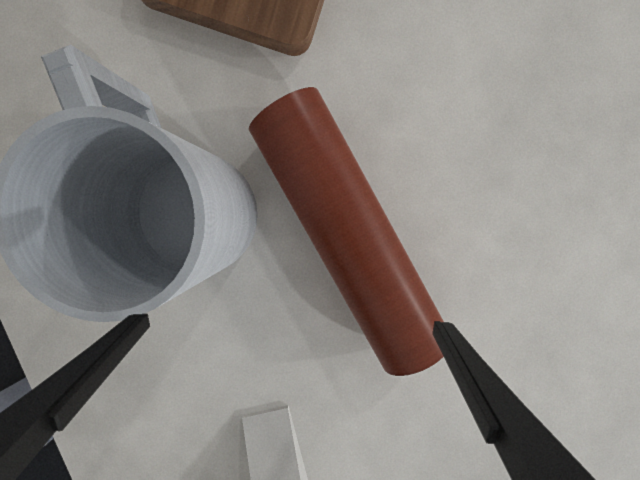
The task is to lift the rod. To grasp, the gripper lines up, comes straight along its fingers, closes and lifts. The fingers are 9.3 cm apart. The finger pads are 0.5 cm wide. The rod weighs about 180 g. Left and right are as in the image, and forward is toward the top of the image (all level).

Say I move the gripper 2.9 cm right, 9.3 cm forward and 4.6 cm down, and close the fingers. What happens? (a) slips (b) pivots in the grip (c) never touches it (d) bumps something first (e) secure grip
c

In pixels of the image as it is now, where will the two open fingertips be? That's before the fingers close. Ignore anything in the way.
[259, 80] and [470, 84]

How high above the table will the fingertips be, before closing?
4.8 cm
